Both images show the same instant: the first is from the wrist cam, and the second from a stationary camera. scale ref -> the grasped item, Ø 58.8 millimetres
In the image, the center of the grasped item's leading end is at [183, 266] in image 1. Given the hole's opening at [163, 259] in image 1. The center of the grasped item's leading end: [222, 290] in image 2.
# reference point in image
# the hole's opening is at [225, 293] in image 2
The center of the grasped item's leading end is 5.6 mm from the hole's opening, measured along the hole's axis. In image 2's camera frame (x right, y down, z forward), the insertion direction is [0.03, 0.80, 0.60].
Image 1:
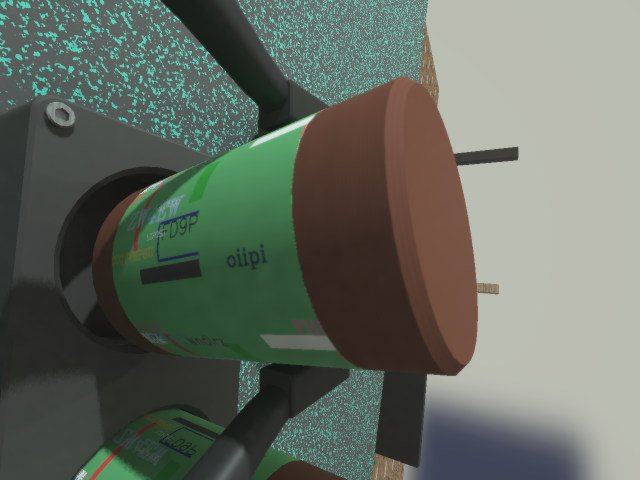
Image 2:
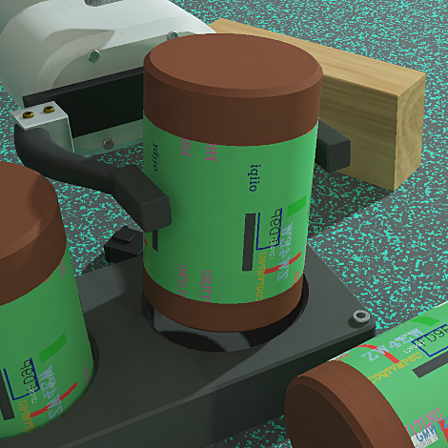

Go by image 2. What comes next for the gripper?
Swing the grasped item's tail end 7° left and 7° towards the camera, pivoting on its leading end. Move the grasped item 1 mm right and 5 mm away from the camera. Then slide it straight in.
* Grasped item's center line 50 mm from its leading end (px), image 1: [295, 247]
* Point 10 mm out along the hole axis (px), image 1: [182, 260]
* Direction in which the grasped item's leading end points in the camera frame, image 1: [-0.83, 0.15, 0.53]
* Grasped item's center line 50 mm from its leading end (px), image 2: [228, 169]
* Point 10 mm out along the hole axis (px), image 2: [223, 272]
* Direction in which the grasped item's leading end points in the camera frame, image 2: [-0.08, 0.87, 0.48]
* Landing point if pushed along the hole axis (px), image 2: [223, 301]
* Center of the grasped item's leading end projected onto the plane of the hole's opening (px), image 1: [173, 266]
